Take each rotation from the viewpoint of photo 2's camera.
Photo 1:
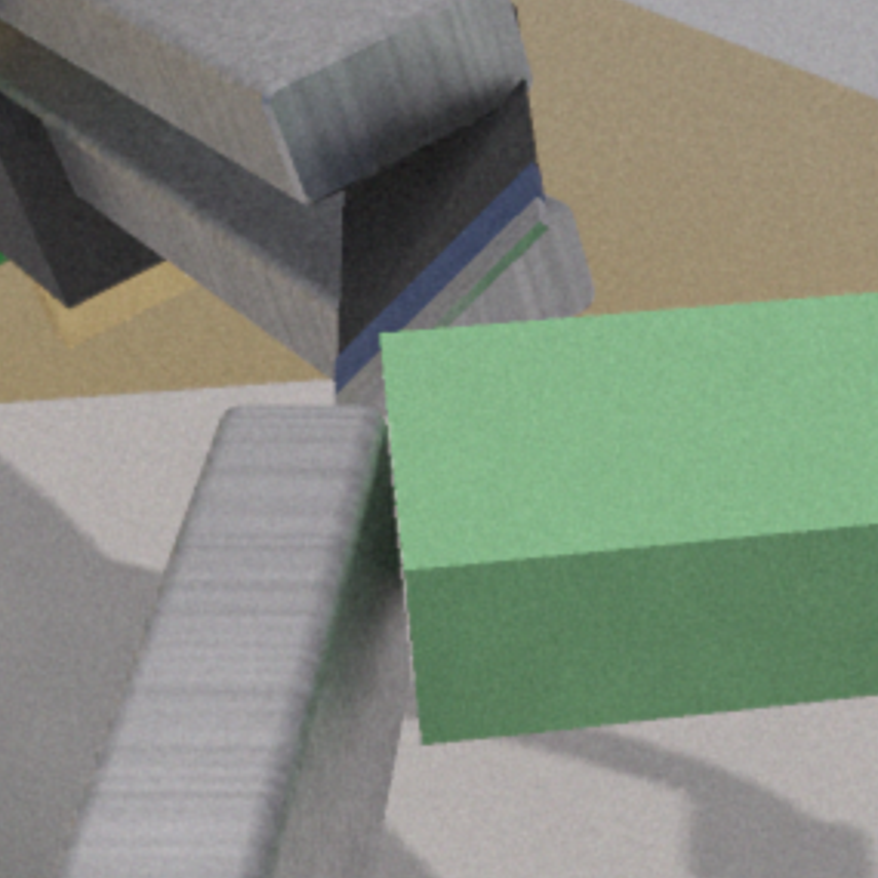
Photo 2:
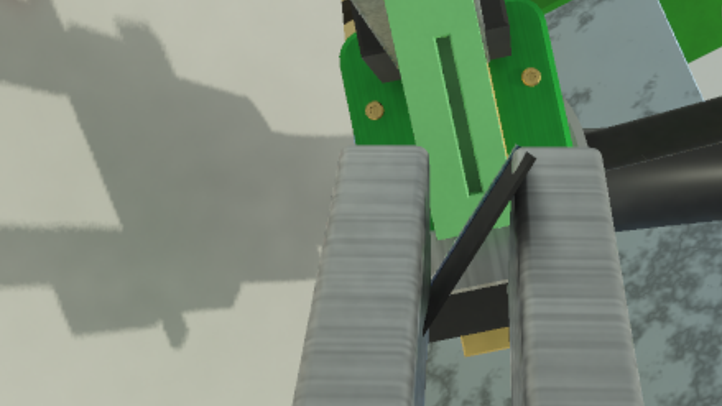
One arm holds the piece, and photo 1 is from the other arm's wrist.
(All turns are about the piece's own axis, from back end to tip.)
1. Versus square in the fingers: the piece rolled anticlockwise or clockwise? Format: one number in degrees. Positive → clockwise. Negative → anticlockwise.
32
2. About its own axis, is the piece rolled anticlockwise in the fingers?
no
